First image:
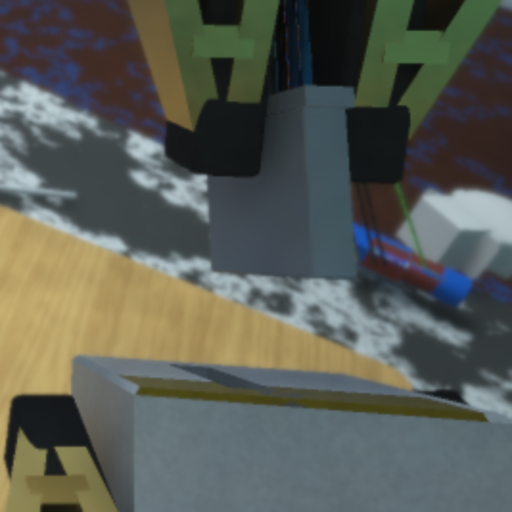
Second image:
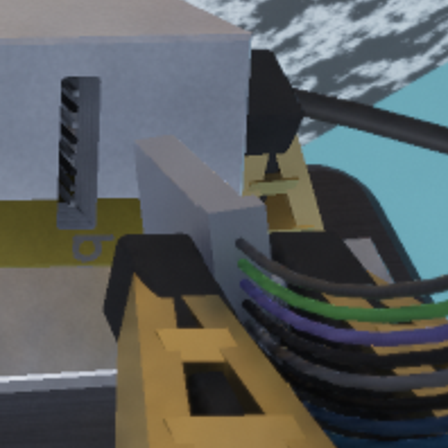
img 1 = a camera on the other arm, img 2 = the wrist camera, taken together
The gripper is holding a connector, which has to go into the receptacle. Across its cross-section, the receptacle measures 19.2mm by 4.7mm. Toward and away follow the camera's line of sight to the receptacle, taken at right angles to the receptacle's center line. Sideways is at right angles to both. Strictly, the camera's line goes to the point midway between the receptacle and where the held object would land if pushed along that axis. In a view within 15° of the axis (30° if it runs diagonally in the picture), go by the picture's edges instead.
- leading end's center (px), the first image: (276, 276)
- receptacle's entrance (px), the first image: (217, 376)
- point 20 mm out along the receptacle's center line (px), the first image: (214, 194)
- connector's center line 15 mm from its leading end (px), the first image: (269, 137)
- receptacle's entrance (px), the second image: (78, 154)
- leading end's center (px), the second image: (162, 217)
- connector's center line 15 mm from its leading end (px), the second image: (227, 291)
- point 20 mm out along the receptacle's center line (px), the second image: (150, 230)
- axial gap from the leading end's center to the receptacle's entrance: 11 mm
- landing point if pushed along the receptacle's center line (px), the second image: (120, 176)
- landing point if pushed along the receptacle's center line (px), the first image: (279, 383)
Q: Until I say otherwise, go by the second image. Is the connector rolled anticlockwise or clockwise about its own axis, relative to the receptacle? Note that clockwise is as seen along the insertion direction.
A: anticlockwise
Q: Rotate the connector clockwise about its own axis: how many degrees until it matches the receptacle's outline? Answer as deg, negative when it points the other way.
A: 9.2
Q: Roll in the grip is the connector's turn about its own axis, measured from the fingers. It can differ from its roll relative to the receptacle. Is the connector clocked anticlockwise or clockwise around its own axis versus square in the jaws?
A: anticlockwise
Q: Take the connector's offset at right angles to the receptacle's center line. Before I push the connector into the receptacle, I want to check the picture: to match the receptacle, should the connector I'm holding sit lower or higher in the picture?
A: higher
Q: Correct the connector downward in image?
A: No
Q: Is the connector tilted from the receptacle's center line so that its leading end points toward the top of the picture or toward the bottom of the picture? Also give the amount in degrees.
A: up, 1.0 degrees
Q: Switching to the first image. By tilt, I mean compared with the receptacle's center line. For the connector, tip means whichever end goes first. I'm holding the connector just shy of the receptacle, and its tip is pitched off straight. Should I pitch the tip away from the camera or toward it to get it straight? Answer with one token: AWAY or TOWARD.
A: TOWARD
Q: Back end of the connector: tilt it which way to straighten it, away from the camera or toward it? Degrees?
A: Away from the camera, 1.6°
